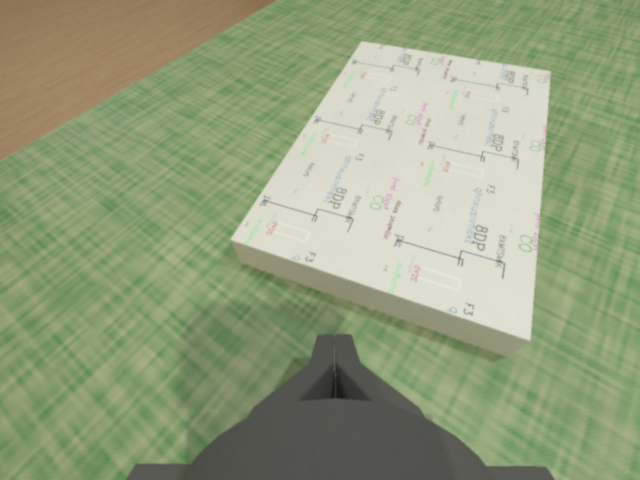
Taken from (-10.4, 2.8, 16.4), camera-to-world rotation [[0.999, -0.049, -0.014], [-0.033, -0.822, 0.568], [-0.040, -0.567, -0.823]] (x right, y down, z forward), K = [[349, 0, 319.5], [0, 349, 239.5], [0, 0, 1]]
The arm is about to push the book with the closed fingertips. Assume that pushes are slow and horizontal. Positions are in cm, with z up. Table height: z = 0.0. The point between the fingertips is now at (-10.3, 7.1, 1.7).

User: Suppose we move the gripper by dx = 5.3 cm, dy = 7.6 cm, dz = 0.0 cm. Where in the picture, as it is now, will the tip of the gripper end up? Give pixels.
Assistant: (426, 207)

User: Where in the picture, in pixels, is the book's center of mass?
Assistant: (414, 155)

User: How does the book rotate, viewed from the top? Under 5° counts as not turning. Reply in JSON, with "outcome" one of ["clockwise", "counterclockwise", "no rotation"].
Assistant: {"outcome": "counterclockwise"}

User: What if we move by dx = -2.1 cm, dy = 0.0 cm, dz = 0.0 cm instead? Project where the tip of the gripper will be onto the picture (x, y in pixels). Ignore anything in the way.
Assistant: (284, 359)

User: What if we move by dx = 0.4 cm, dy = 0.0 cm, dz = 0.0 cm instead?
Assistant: (344, 356)

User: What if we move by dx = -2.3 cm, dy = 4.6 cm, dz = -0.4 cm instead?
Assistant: (282, 267)
